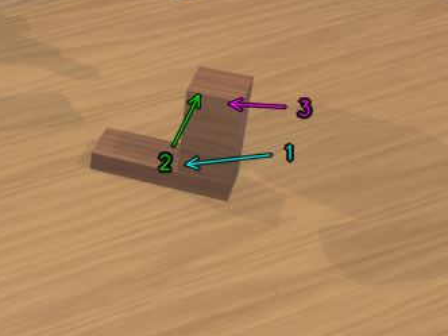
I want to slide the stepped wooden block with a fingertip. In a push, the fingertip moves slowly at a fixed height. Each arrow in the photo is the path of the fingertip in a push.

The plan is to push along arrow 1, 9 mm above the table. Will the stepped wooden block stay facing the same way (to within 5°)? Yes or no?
No
